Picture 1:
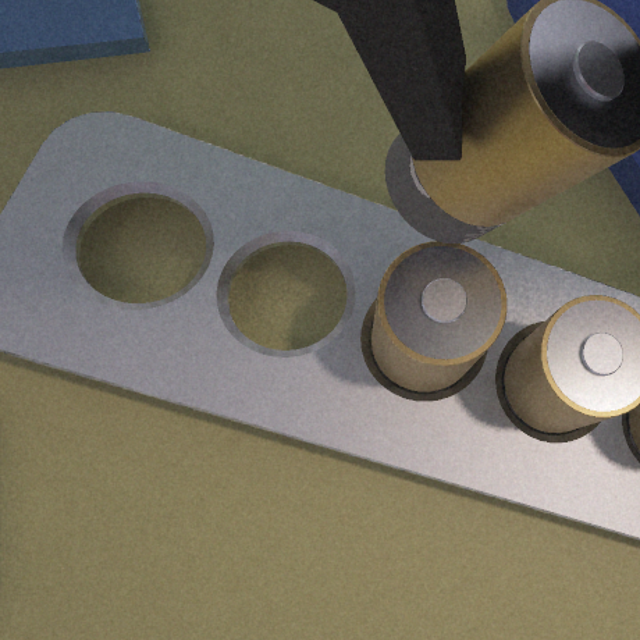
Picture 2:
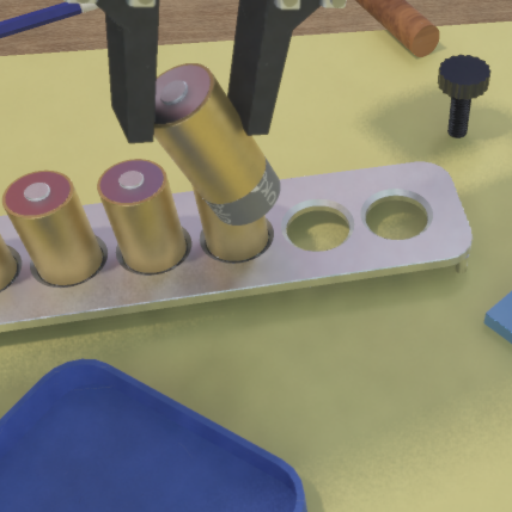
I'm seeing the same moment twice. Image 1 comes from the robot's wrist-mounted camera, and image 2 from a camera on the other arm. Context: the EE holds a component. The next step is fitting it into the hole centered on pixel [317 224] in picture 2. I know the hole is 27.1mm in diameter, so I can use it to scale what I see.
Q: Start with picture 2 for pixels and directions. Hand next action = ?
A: Swing the component's rear end 19° right and 5° to the far side, pivoting on its tip. Shift the component 25.6 mm right and 23.4 mm to the far side. Then slide it straight in.
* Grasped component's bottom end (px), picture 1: [445, 182]
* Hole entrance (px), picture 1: [287, 292]
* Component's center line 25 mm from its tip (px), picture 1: [509, 136]
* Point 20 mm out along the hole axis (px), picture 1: [280, 267]
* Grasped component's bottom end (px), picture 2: [247, 196]
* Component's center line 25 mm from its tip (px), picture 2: [214, 149]
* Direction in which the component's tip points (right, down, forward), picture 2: [0.30, 0.44, 0.85]
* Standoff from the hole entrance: 41.1 mm
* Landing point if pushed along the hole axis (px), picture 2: [260, 272]
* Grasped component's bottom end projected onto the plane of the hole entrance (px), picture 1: [425, 247]
